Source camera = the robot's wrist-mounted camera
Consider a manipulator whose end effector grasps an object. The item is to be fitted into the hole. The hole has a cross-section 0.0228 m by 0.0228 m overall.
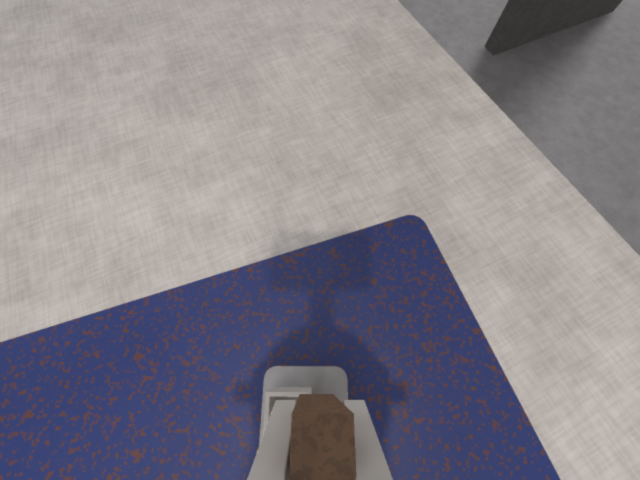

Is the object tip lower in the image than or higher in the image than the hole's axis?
higher

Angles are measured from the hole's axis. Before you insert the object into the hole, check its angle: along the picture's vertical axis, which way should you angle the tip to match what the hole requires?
Up

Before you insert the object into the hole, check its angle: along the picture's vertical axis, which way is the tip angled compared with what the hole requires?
Down

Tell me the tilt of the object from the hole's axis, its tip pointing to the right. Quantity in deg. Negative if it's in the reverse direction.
-2.0
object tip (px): (316, 413)
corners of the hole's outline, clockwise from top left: (269, 396), (305, 396), (304, 439), (266, 439)
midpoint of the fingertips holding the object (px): (320, 415)
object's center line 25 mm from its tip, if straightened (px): (315, 422)
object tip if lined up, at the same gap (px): (284, 421)
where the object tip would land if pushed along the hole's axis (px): (316, 409)
